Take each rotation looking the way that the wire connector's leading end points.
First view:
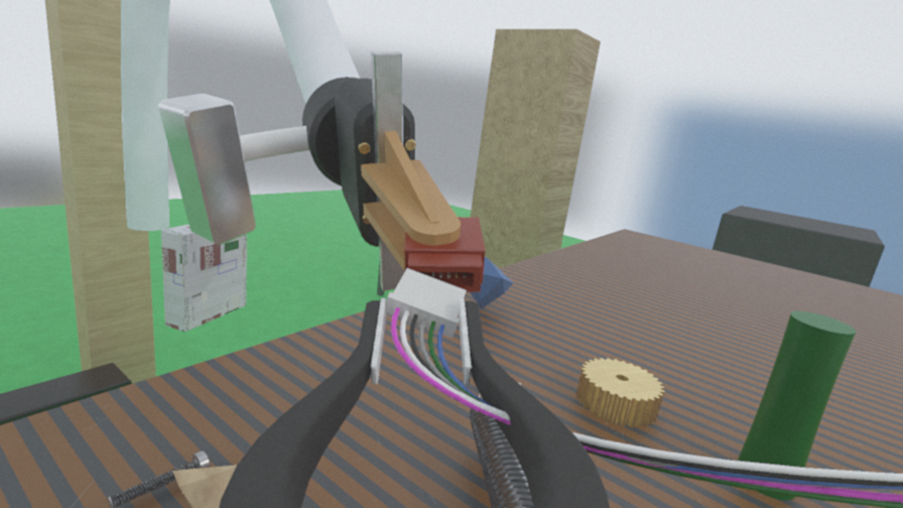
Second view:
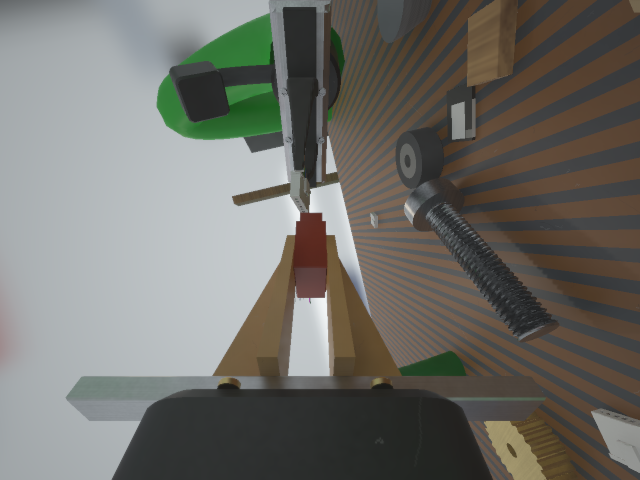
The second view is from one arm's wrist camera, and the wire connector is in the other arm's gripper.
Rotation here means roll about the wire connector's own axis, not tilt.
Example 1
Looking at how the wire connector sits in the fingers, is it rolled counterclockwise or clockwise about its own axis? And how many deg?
Clockwise, 14°
